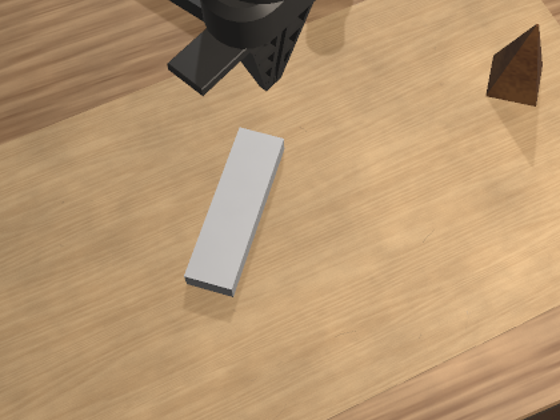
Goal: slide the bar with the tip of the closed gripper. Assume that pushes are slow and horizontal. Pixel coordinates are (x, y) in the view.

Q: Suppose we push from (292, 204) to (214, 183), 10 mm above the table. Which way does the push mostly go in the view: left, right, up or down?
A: left

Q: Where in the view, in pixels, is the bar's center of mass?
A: (236, 209)

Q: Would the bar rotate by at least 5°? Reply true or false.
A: true
